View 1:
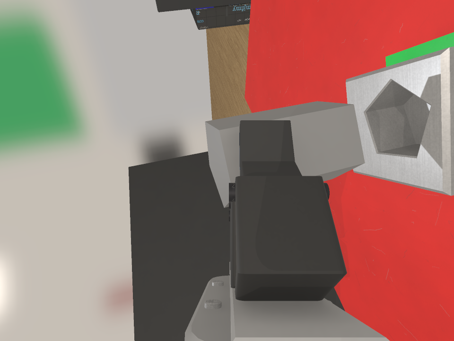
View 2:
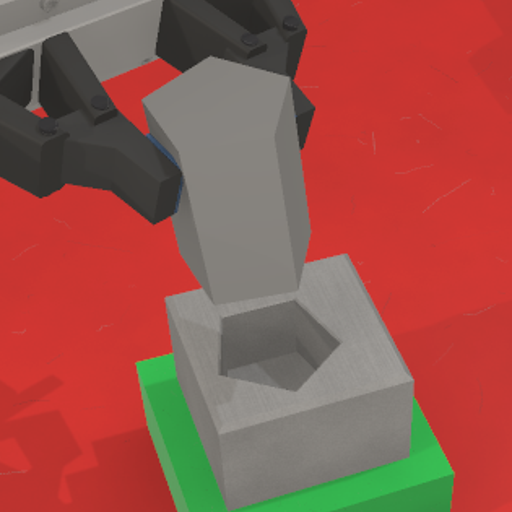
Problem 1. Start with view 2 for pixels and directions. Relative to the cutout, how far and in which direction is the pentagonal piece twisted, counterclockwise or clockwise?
It's twisted 25.9° counterclockwise.
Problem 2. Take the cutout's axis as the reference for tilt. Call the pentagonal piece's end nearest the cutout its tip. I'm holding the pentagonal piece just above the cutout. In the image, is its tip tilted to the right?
Yes
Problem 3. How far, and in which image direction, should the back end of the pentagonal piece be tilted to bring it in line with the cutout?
4.5° to the right
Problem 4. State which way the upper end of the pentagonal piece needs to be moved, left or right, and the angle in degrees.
Right, 4.5 degrees
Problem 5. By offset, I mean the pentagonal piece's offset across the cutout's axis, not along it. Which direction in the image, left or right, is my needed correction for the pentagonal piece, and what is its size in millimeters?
Right, 5.6 mm
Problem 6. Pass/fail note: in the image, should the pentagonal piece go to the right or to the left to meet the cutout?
To the right
